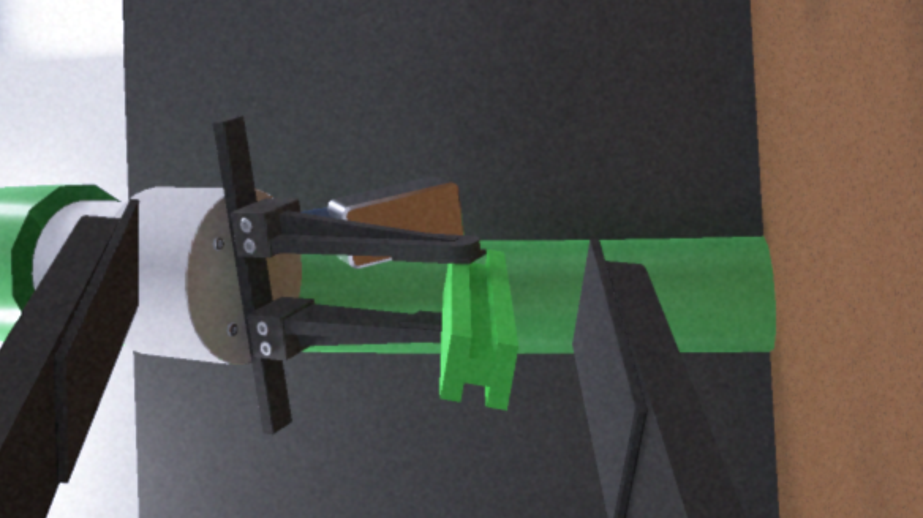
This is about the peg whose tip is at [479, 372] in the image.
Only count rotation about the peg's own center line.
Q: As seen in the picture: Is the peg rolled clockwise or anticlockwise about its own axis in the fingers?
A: Clockwise

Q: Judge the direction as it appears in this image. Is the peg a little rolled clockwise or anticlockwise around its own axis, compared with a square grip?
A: Clockwise
